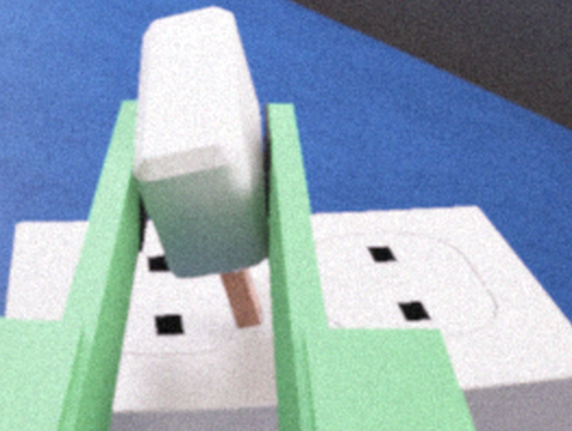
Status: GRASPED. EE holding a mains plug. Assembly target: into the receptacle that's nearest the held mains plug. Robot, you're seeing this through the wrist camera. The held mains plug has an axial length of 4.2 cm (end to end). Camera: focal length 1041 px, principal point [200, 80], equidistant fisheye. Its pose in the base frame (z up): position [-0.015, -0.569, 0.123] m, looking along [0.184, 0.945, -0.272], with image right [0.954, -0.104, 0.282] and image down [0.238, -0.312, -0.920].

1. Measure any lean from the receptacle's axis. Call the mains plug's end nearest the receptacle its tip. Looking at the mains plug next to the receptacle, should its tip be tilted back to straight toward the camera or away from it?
Its tip should be tilted back toward the camera.
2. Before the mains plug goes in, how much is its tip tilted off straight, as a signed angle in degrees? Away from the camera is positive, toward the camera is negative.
+14.6°
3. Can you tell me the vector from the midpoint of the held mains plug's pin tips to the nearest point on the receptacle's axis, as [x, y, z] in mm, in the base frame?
[-13.8, 2.8, -3.9]
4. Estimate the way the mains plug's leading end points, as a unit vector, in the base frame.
[0.53, 0.21, -0.82]
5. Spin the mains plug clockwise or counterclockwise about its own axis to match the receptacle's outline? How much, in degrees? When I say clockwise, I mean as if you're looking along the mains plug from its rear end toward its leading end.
counterclockwise, 7.5 degrees
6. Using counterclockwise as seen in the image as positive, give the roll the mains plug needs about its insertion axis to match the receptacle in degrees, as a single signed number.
7.5
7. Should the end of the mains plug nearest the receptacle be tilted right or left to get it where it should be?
left
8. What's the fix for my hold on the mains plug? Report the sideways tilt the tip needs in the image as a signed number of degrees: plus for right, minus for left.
-15.5°
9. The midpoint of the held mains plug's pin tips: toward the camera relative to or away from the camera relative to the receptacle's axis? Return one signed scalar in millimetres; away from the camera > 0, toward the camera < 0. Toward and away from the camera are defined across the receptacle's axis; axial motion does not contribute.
-1.1
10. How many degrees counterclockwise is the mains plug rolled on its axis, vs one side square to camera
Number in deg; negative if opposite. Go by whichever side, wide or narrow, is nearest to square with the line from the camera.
-10.0
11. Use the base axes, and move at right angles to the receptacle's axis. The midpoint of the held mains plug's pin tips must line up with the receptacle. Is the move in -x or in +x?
-x
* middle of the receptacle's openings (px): [164, 292]
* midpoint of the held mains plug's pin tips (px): [246, 271]
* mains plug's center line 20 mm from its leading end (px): [218, 185]
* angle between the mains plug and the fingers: 75.7 degrees
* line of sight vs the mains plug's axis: 47.9 degrees
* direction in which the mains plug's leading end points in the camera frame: [0.26, 0.81, 0.52]
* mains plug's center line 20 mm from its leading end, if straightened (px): [250, 167]
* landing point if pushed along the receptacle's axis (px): [245, 297]
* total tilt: 21.2 degrees
